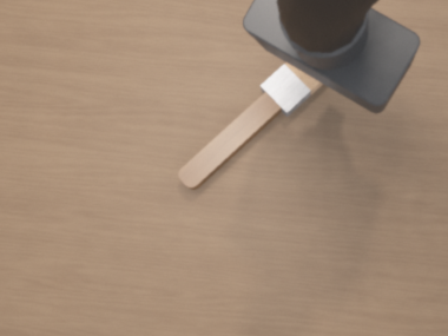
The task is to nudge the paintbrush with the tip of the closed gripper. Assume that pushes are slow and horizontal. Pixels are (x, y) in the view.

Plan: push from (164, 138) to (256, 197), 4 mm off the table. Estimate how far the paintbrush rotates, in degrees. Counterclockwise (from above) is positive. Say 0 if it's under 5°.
36
